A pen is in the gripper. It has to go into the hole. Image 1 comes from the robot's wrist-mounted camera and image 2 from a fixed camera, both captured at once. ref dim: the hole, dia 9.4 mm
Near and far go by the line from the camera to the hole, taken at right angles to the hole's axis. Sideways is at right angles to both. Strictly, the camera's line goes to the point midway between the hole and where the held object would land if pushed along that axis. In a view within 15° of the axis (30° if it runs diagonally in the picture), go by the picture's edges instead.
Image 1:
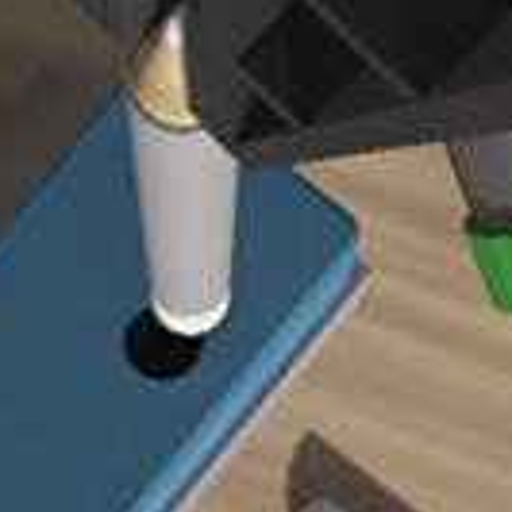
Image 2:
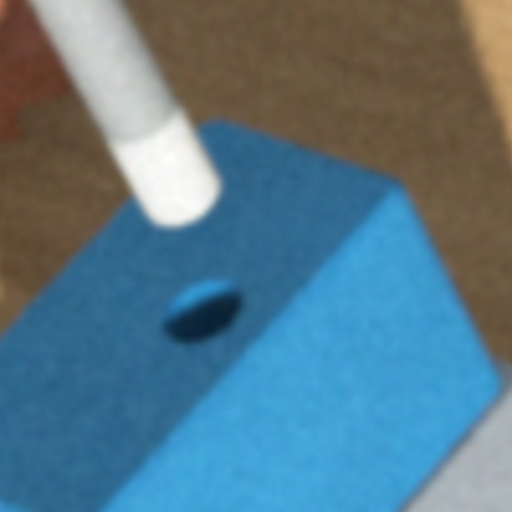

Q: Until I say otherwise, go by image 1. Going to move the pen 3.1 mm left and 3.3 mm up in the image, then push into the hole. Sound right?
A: No. That move goes the wrong way. Move the pen 3.1 mm left and 3.3 mm down in the image. Then slide it straight in.
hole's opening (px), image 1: (163, 340)
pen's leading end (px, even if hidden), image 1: (190, 295)
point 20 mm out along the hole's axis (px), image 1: (160, 317)
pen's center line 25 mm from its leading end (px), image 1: (189, 260)
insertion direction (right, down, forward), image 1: [0.02, 0.12, 0.99]
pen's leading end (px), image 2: (186, 201)
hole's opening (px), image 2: (202, 312)
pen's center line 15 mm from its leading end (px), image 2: (132, 102)
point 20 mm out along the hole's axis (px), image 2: (131, 183)
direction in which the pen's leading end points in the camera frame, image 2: [0.36, 0.76, 0.55]
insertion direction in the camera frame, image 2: [0.36, 0.76, 0.55]
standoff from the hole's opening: 13.0 mm
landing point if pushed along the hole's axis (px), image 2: (231, 284)
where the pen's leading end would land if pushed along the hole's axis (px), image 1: (190, 311)
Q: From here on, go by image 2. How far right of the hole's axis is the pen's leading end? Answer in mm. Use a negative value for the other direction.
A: 4.2
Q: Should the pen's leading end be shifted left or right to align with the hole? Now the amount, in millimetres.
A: 4.2 mm left
